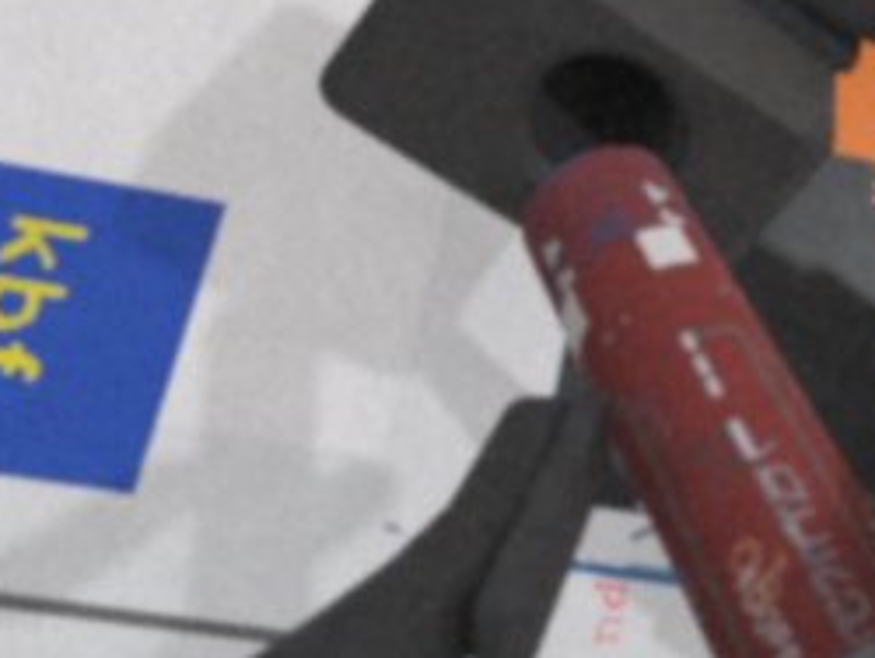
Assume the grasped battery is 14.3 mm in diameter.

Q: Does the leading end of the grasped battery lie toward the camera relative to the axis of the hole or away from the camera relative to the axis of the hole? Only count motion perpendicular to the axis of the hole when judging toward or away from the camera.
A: Away
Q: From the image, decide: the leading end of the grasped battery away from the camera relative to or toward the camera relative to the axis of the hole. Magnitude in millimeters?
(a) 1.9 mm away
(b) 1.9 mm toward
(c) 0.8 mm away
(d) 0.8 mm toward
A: a
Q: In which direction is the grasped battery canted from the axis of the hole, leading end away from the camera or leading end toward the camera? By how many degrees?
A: Toward, 1°
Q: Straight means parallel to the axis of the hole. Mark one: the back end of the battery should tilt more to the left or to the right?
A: left
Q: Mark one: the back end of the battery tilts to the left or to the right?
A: right
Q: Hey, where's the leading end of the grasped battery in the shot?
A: (595, 206)
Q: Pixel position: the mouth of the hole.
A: (598, 129)
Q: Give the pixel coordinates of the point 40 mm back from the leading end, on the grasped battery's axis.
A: (790, 573)
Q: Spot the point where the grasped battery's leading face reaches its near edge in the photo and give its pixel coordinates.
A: (616, 143)
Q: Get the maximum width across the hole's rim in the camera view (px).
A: 152 px
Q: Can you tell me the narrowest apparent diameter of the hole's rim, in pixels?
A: 131 px
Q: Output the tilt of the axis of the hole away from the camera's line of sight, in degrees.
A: 32°
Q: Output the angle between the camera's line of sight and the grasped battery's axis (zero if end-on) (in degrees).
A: 46°
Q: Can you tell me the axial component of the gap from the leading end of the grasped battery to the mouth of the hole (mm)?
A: 9.6 mm
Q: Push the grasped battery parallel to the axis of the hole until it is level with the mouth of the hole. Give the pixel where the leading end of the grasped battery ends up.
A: (612, 151)
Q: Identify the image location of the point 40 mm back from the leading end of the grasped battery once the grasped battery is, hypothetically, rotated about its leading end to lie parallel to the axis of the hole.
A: (488, 554)
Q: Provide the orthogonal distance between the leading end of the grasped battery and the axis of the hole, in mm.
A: 2.7 mm
